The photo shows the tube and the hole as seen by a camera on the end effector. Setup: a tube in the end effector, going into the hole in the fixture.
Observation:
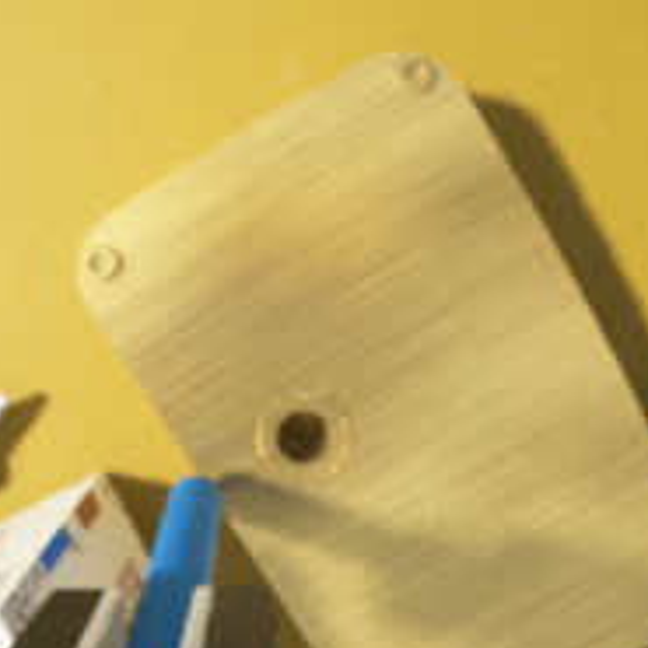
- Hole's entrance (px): (303, 437)
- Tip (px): (196, 500)
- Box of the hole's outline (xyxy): [275, 410, 331, 464]
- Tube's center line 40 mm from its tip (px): (169, 617)
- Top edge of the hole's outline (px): (303, 410)
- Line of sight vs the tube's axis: 20°

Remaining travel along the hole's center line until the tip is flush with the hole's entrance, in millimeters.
Can't tell exactly from nearly end-on: about 0 to 17 mm. A side view would help.
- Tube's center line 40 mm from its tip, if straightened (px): (167, 585)
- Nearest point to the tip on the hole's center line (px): (304, 446)

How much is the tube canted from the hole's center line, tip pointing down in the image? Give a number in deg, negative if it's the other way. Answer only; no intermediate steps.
-6

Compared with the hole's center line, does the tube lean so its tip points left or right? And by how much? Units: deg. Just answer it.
0°

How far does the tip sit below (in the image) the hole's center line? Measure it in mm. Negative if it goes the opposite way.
8.2

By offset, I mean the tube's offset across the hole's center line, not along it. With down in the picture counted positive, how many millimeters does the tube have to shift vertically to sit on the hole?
-8.2 mm
